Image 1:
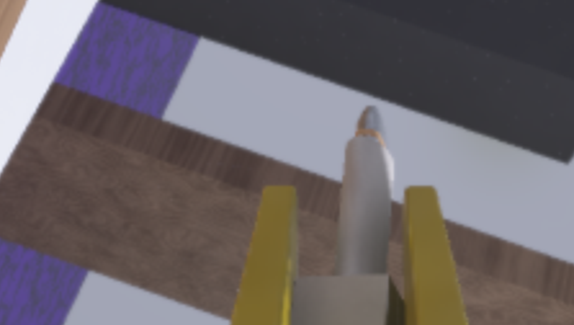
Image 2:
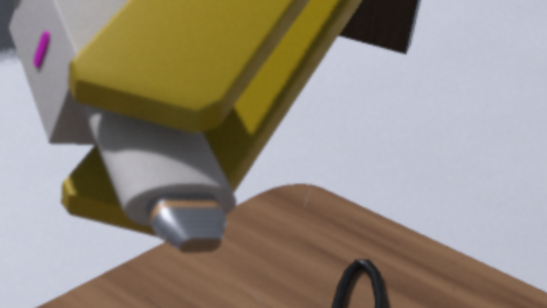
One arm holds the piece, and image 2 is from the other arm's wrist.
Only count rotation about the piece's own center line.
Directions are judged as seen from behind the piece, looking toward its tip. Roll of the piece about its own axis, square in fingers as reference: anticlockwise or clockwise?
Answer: Anticlockwise
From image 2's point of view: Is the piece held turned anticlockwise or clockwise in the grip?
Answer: Clockwise
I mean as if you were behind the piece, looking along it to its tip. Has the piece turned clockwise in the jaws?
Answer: No
